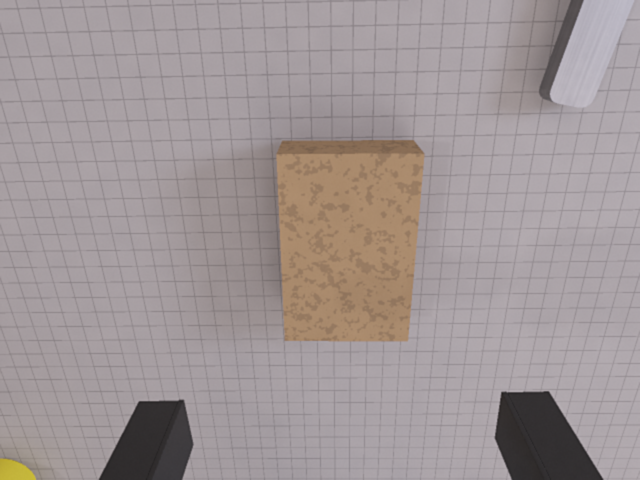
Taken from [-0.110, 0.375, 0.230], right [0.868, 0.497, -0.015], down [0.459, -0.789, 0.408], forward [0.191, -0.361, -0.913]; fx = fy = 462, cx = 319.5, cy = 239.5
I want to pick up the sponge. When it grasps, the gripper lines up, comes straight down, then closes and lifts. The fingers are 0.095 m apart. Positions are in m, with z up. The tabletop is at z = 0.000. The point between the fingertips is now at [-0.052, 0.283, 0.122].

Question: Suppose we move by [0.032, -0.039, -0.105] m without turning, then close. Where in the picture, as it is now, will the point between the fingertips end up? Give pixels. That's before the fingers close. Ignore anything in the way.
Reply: [350, 342]

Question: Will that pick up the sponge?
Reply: No
